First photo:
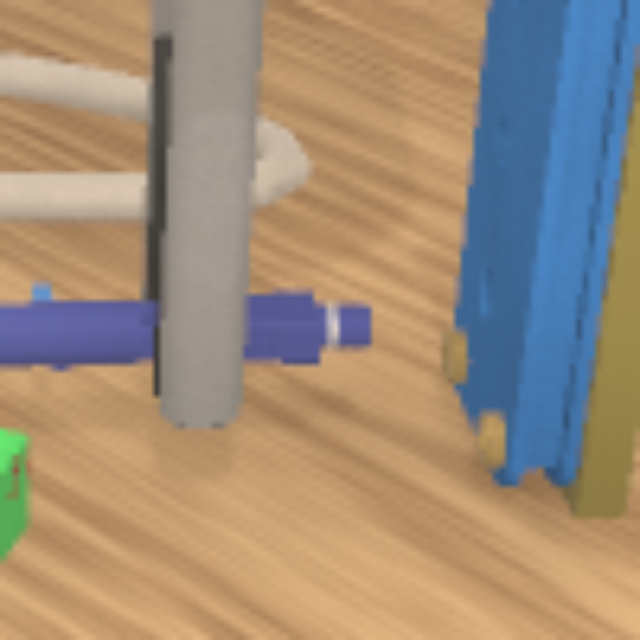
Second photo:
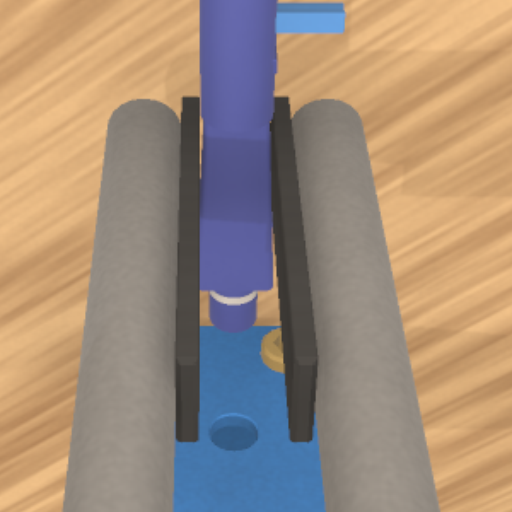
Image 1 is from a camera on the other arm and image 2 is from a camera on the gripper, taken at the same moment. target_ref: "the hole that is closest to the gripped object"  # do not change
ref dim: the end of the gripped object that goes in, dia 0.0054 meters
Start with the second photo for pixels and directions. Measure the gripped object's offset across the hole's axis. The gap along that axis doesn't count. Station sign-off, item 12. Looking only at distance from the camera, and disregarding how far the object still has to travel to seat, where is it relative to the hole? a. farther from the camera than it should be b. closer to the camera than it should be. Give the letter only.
a

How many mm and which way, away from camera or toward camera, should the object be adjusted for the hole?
4.0 mm toward the camera.

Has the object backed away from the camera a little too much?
Yes
